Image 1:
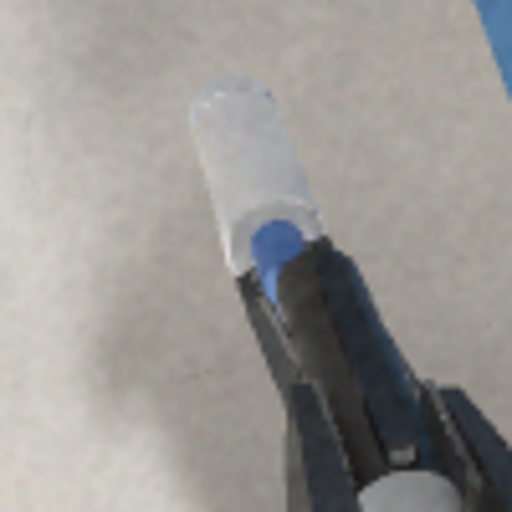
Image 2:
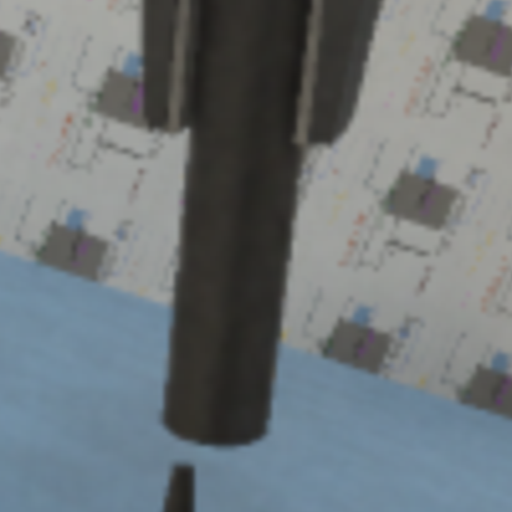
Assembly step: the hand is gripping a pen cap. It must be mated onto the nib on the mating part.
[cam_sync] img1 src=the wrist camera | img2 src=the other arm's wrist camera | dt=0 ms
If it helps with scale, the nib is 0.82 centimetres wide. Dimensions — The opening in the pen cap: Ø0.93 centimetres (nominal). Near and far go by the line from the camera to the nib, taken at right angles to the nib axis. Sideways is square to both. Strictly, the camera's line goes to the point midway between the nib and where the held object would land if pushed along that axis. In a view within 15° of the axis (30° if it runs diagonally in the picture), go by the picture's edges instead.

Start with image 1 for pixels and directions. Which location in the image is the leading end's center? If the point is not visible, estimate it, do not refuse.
(318, 285)
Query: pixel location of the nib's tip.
(299, 309)
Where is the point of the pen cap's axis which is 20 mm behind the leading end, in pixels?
(347, 361)
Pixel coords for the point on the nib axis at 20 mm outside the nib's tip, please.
(325, 385)
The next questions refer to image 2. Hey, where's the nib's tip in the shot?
(183, 467)
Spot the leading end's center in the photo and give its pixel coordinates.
(214, 427)
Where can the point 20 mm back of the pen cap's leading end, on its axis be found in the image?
(234, 246)
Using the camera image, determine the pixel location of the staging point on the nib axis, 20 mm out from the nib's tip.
(202, 286)
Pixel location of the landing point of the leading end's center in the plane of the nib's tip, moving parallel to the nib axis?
(211, 453)
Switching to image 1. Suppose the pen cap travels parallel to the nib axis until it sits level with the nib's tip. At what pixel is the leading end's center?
(314, 275)
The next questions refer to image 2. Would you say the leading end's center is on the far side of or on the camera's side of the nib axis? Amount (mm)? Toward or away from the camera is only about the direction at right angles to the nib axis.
4.6 mm to the far side
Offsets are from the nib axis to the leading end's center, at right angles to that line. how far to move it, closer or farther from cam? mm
closer, 4.6 mm
